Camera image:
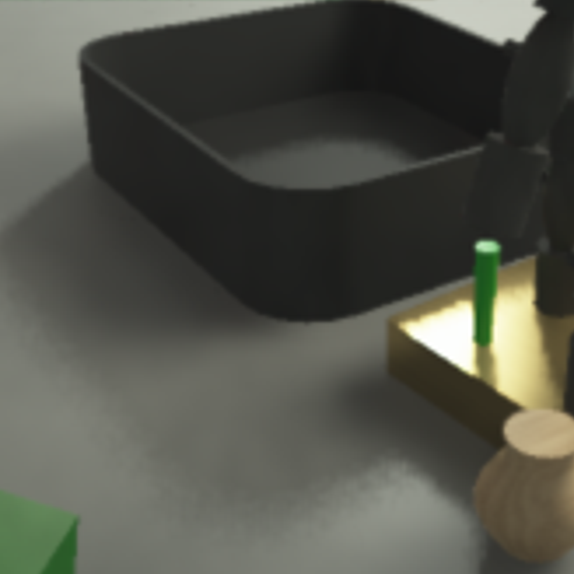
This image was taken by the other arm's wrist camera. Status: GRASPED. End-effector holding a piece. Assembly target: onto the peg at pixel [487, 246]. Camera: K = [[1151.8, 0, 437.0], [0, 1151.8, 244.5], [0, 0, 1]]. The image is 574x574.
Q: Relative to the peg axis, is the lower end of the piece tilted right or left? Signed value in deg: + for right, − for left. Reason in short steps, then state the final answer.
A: Lower end at (490, 226)
30 mm back along its center line: (535, 93)
If it were straight, that would be at (497, 94)
The difference has a component of 37.8 px right
At about 4.85 px/mm, that's 37.8 / 4.85 = 7.8 mm
Its tail end leans asin(7.8 / 30) = 15° that way, so its lower end points left
Answer: -15
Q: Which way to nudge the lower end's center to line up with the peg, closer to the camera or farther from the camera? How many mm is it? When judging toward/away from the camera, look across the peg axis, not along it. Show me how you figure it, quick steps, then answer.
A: Lower end at (490, 226), peg at (487, 246)
Gap along the axis ≈ 26.1 mm
Pushed straight on, it lands at (484, 329)
Its miss has a component of 82.5 px closer to the camera
Scale that way ≈ 2.04 px/mm
Offset = 82.5 / 2.04 = 40.4 mm
Answer: 40.4 mm farther
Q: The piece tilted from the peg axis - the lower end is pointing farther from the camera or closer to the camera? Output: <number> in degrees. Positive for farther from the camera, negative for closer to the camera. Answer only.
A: -13
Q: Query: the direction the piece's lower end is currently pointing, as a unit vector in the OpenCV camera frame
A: [-0.30, 0.92, 0.25]
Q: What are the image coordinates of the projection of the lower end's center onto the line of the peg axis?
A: (492, 153)
